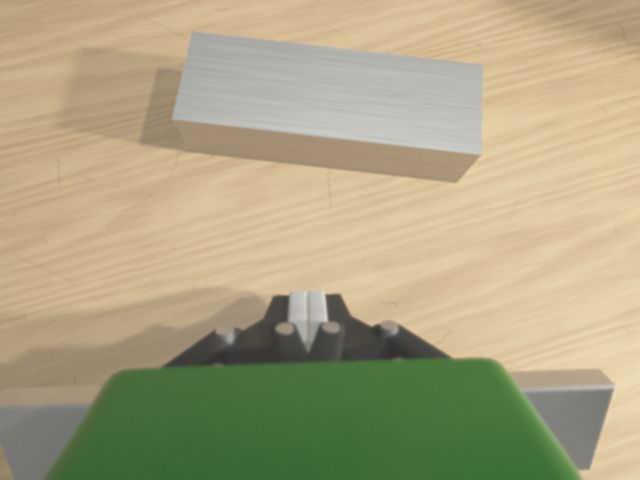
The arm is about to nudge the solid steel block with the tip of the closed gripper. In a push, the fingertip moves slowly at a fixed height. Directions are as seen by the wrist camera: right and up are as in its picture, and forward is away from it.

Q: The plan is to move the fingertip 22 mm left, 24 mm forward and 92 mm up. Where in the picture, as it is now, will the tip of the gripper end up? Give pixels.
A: (249, 55)

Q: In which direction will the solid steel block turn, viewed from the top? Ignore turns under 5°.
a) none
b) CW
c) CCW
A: b
